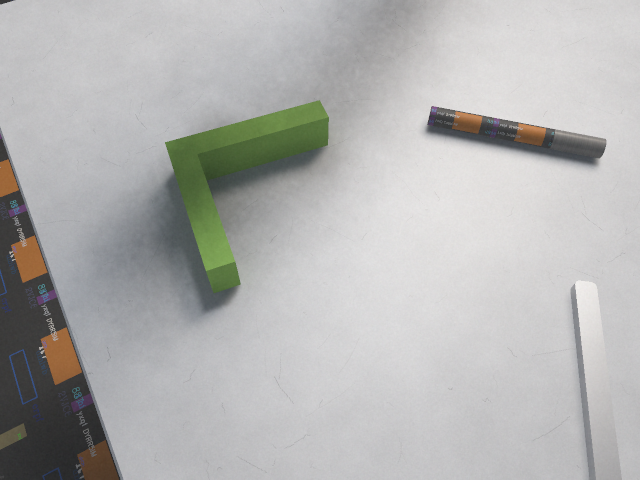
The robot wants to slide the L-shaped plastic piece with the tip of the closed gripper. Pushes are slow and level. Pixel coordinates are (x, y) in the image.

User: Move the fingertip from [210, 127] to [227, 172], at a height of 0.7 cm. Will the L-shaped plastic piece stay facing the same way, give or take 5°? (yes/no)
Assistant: yes
